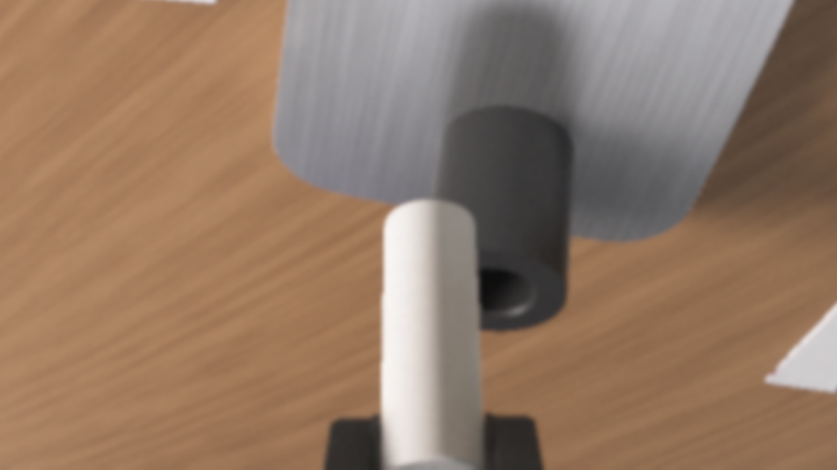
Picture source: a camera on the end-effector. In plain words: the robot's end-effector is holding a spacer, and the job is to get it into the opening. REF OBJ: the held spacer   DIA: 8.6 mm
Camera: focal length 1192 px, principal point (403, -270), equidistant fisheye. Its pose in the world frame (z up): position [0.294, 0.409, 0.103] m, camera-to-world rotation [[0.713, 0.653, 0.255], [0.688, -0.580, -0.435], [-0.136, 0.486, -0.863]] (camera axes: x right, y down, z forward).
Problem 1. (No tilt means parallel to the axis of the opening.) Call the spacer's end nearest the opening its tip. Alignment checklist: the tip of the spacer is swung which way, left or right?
left
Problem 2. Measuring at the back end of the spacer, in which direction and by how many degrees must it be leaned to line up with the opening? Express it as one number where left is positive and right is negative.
+8°
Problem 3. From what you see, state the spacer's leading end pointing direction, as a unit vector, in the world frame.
[-0.09, -0.10, -0.99]
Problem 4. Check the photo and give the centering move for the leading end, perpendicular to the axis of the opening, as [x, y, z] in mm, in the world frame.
[16.3, -7.4, 0.0]
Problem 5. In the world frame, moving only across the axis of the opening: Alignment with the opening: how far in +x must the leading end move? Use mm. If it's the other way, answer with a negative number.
16.3
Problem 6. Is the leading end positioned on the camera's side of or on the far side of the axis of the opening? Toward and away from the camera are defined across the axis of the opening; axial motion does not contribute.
camera's side
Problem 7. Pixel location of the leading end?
(430, 226)
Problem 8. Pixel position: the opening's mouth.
(491, 292)
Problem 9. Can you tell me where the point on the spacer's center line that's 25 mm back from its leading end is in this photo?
(433, 452)
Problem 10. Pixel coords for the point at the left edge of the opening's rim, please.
(450, 288)
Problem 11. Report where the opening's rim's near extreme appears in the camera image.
(495, 270)
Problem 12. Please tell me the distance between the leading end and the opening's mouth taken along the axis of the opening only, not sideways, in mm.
4.0 mm
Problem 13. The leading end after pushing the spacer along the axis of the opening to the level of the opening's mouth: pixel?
(434, 196)
